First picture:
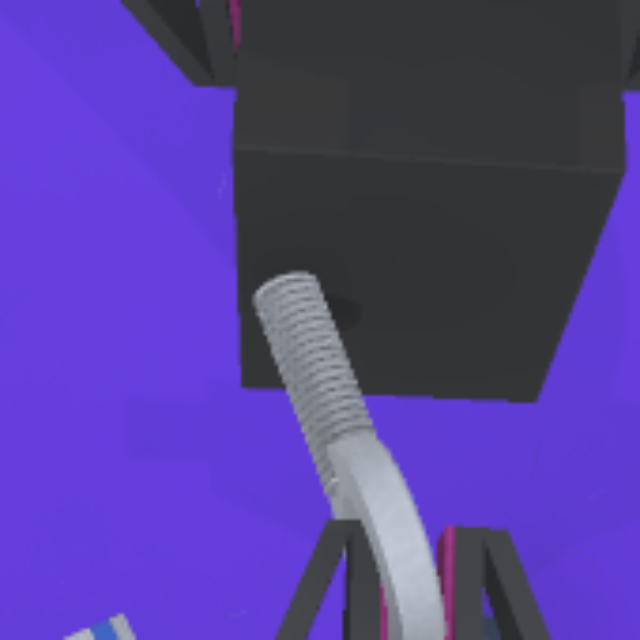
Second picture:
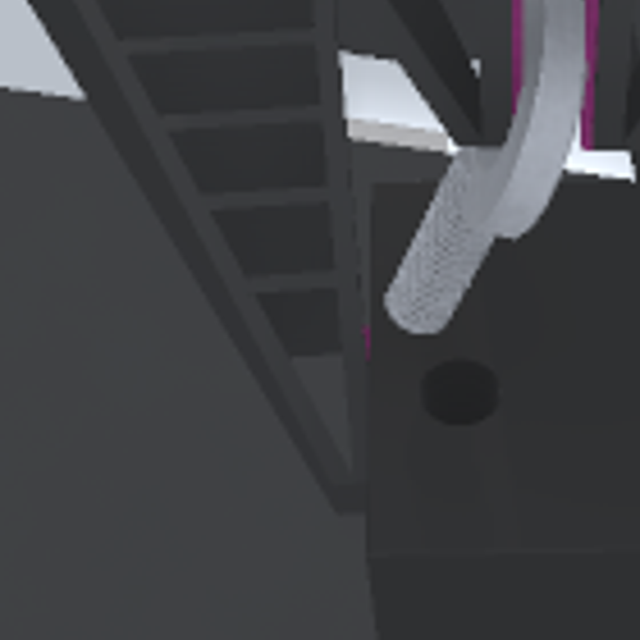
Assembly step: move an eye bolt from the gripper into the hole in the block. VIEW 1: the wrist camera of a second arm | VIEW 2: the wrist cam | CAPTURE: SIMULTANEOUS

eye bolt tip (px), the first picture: (284, 289)
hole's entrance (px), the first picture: (324, 314)
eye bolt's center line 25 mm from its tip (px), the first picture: (404, 603)
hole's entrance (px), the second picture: (460, 392)
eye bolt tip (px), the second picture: (417, 308)
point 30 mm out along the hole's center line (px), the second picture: (444, 67)
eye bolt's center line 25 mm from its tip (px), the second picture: (544, 64)
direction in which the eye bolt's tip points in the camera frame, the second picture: [-0.40, 0.44, 0.81]
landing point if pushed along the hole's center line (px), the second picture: (418, 324)
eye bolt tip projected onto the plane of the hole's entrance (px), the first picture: (285, 268)
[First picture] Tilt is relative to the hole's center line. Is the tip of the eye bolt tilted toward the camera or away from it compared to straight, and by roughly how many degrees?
Toward the camera, 2°
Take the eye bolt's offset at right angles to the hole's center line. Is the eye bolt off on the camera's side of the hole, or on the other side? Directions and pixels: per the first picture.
the camera's side
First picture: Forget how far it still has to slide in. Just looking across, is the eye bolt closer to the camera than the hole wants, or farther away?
closer
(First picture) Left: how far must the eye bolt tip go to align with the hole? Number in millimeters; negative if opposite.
-3.0
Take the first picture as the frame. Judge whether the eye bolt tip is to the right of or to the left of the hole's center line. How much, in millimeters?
left, 3.0 mm
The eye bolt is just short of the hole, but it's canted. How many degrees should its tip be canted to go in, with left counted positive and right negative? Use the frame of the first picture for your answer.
-21°
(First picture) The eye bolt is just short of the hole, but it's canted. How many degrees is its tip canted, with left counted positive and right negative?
+21°
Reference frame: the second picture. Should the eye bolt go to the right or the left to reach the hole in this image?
The right
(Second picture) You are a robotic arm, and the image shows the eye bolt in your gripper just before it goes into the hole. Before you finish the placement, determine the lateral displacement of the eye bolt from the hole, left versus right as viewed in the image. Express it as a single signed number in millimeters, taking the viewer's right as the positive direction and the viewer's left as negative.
-2.7 mm
